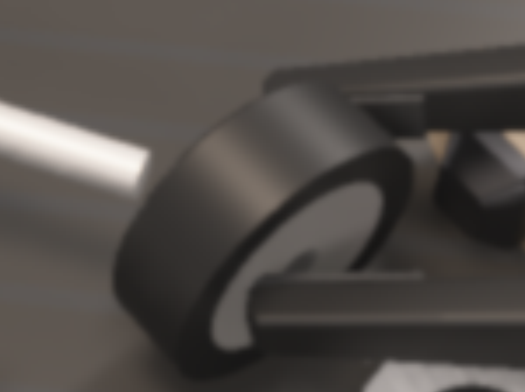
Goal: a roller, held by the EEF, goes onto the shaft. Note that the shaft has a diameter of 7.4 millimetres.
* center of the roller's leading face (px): [229, 196]
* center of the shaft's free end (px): [142, 176]
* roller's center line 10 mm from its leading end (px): [274, 242]
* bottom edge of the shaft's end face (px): [134, 200]
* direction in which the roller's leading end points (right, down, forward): [-0.60, -0.62, 0.50]
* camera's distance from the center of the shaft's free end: 26.7 cm
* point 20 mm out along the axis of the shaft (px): [271, 219]
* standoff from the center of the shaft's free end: 13 mm
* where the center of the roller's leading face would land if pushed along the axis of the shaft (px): [148, 170]
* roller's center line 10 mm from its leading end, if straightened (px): [294, 218]
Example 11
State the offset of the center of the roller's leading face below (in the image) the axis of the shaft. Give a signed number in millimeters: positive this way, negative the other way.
-1
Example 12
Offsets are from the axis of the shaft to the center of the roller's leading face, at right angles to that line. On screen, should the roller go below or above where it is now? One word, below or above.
below
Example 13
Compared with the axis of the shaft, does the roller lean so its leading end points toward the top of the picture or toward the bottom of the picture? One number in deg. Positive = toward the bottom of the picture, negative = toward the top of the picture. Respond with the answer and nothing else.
-25
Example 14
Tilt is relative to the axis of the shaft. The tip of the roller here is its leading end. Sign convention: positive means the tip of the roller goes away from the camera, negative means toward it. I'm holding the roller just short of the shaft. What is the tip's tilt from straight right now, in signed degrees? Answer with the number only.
18
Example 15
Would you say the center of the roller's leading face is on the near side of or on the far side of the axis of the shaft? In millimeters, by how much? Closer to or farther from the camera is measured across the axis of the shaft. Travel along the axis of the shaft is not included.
Can't tell exactly from this view: probably between 6 mm to the near side and 7 mm to the far side. A closer look or another angle would help.
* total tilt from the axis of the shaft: 31 degrees
